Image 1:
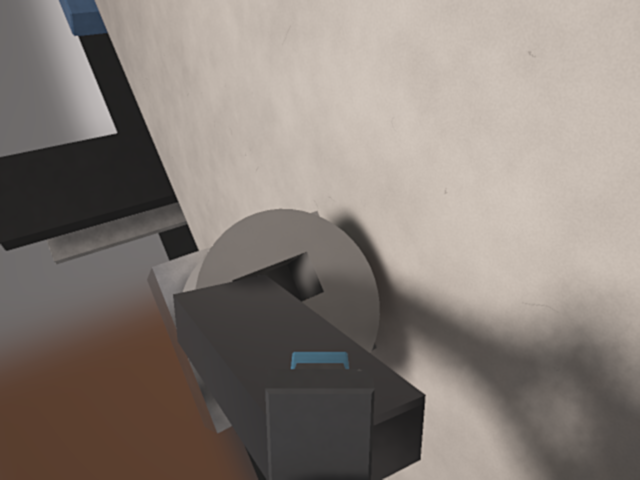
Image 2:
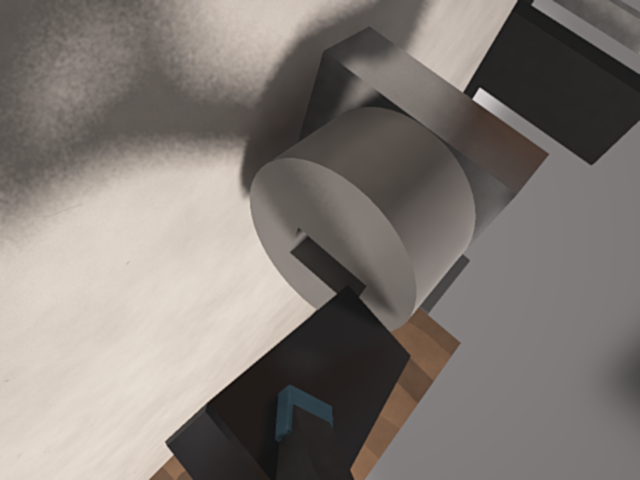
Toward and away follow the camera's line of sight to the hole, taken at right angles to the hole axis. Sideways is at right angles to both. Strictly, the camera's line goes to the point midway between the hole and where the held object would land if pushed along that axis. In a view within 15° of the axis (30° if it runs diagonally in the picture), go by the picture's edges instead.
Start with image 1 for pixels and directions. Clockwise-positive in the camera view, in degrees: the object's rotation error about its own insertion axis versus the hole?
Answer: 9°
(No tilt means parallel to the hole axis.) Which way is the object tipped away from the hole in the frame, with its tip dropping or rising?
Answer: rising
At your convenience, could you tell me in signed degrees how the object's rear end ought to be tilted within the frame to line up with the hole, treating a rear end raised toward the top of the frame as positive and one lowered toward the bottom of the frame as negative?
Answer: +31°
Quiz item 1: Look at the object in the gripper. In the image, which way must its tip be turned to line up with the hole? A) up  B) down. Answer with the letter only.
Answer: B
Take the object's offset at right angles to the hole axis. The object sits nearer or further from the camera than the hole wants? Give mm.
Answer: Nearer, 30.1 mm.
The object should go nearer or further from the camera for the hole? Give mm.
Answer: Further, 30.1 mm.
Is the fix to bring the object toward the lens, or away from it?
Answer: Away from the lens, 30.1 mm.
